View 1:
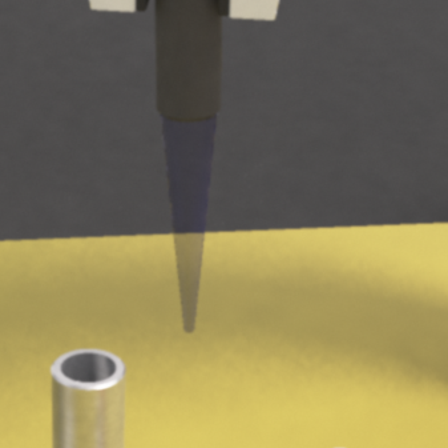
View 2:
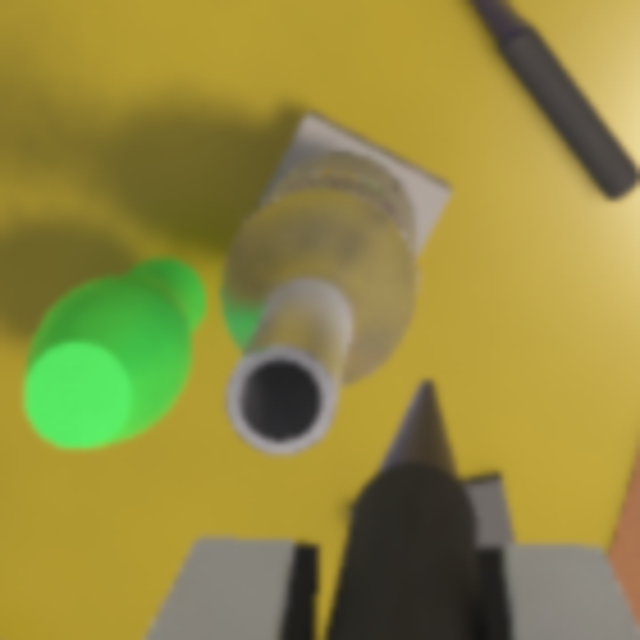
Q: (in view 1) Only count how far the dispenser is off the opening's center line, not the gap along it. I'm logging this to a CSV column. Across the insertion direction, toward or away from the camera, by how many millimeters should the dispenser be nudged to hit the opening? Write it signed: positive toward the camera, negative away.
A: 2.0
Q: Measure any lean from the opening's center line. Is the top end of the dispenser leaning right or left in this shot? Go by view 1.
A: Left.
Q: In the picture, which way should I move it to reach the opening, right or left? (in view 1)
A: left
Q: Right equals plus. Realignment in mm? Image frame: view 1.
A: -19.7 mm
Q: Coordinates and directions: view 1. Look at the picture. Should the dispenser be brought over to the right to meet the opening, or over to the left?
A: left
